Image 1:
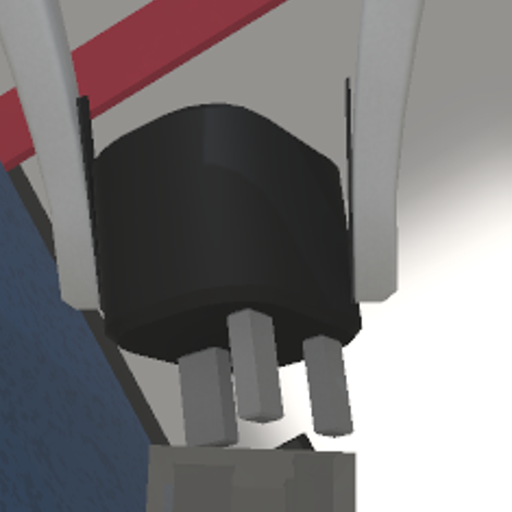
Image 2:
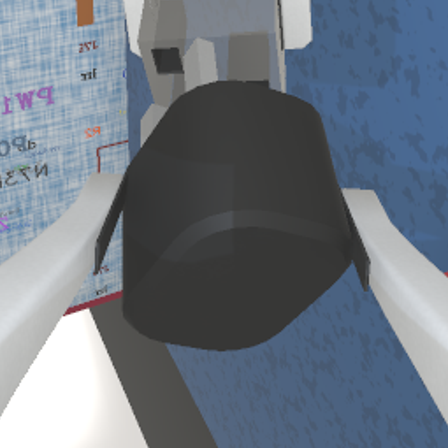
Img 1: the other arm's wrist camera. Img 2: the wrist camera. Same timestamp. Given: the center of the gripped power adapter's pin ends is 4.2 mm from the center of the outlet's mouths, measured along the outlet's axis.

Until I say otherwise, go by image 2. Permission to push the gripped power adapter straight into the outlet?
Not yet. Swing the gripped power adapter's rear end 8 degrees left and 2 degrees to the far side, pivoting on its tip. Turn it 36 degrees counterclockwise, as seen from its rear end. Shift the gripped power adapter 0.6 mm right and 4.2 mm to the far side. Then guide it straight in.
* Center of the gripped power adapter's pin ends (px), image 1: [250, 439]
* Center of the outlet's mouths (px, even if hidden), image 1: [249, 469]
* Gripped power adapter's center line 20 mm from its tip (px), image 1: [236, 322]
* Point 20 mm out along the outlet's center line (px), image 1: [252, 354]
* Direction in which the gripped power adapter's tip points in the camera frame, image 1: [0.10, 0.96, -0.26]
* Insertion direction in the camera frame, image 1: [-0.04, 0.96, -0.28]
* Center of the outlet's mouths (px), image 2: [216, 91]
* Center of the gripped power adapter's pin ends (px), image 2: [213, 93]
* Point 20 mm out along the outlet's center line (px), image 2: [211, 162]
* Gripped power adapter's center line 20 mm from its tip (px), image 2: [221, 164]
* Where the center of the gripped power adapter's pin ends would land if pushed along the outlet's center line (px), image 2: [214, 79]
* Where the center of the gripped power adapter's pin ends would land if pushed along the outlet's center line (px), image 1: [249, 465]
